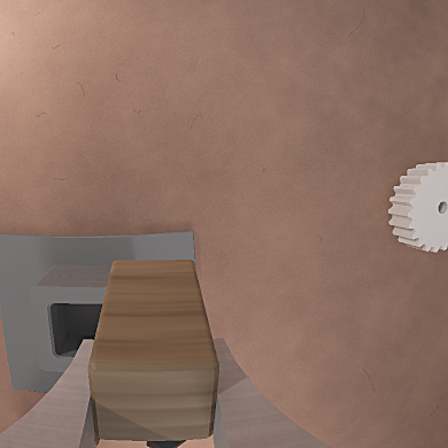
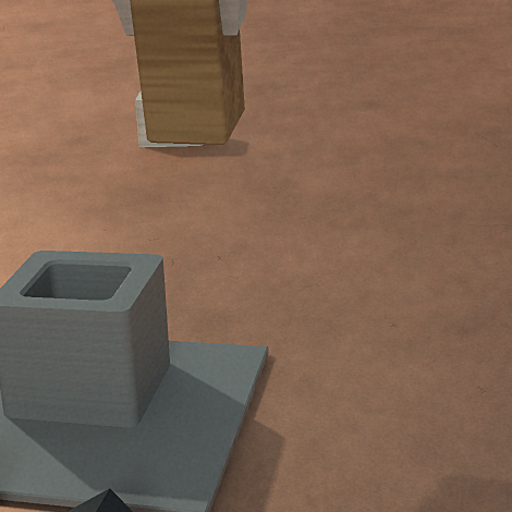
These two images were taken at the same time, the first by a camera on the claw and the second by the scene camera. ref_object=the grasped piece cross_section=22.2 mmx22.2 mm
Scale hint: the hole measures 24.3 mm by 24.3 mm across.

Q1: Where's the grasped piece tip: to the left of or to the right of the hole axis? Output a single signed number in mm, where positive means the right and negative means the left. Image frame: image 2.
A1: 35.1
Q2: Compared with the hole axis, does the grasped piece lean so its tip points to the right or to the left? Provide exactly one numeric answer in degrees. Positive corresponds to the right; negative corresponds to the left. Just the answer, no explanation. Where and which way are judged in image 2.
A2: 3
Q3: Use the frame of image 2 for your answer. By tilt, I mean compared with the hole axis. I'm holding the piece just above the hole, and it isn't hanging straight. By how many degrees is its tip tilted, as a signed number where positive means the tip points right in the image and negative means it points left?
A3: 3°
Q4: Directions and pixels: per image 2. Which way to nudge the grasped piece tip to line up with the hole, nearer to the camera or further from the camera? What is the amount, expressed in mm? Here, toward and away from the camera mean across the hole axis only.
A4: nearer, 19.0 mm
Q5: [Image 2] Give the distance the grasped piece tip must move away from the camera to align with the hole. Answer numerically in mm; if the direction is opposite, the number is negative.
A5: -19.0
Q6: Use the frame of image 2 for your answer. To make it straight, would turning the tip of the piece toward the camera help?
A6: Yes
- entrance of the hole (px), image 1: (83, 332)
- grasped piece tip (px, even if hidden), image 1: (153, 292)
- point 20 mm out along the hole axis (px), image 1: (73, 355)
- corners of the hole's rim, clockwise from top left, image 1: (48, 303), (113, 304), (118, 359), (55, 357)
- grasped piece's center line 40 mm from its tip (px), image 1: (153, 384)
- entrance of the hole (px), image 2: (78, 278)
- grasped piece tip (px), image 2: (196, 127)
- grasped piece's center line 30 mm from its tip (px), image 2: (186, 20)
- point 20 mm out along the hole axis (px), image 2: (71, 208)
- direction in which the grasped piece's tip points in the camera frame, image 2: [0.13, 0.81, 0.57]
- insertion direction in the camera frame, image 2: [0.08, 0.90, 0.42]
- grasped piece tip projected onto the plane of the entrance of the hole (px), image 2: (202, 243)
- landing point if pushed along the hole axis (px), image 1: (154, 263)
